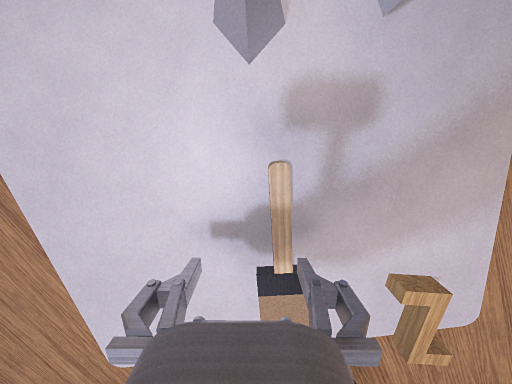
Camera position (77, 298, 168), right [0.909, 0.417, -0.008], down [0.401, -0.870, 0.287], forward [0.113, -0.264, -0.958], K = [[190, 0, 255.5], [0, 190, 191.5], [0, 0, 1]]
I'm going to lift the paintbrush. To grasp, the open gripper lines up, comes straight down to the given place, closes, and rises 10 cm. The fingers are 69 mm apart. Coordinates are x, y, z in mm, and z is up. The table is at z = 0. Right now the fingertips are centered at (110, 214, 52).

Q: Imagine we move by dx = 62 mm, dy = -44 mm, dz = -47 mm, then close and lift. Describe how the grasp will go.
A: It's held firmly, and lifts cleanly.
